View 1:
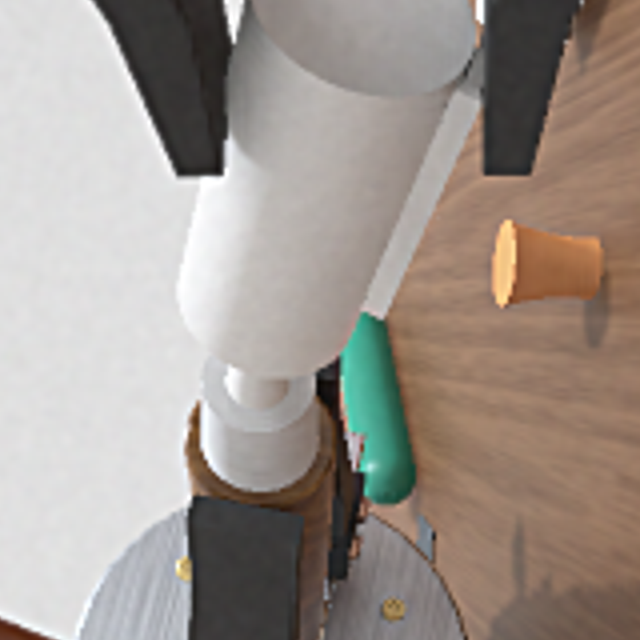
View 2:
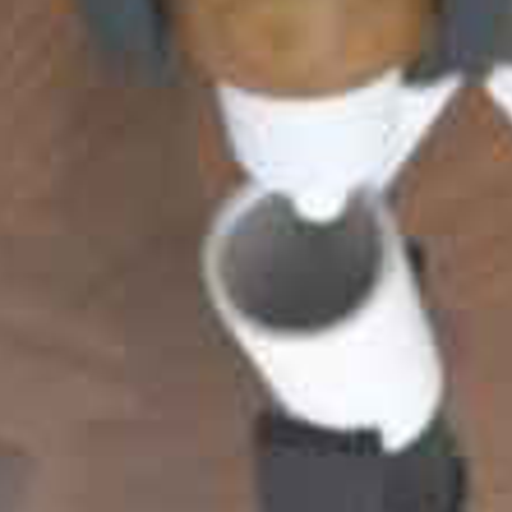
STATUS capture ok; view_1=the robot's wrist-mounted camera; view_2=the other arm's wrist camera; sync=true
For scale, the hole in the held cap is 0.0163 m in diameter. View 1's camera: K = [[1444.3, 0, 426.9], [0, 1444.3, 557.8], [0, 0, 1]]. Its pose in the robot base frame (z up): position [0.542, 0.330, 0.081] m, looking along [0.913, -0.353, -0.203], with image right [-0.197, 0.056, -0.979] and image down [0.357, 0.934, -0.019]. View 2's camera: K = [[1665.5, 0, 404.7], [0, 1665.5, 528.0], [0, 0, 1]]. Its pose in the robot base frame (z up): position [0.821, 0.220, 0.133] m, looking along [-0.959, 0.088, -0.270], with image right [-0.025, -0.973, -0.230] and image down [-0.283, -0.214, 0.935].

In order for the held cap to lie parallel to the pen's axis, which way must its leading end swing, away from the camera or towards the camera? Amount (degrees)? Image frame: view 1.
away, 4°
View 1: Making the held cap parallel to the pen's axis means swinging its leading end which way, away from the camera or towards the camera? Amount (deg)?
away, 4°
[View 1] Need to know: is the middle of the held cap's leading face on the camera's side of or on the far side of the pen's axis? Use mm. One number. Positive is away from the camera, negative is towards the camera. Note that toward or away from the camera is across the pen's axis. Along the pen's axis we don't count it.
-3
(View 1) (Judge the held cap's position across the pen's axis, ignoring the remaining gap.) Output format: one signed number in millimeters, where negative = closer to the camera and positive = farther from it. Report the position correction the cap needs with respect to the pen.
3
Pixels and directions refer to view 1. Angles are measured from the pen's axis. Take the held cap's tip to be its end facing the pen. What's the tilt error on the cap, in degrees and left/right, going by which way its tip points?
12° left
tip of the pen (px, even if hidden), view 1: [256, 337]
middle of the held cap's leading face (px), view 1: [267, 303]
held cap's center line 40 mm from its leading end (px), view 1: [359, 22]
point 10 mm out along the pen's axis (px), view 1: [255, 290]
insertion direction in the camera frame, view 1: [-0.09, 0.36, 0.93]
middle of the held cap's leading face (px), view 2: [299, 252]
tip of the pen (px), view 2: [319, 197]
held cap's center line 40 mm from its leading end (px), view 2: [360, 375]
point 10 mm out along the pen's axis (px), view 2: [324, 257]
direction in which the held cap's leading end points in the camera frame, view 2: [-0.12, -0.21, -0.97]
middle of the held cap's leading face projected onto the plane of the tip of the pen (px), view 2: [291, 179]
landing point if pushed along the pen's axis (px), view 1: [268, 359]
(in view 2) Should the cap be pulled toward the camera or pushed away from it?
pulled
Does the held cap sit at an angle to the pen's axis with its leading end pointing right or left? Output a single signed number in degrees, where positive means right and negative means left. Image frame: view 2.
-8
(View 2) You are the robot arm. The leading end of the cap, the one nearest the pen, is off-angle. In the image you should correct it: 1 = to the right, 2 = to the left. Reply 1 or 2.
1
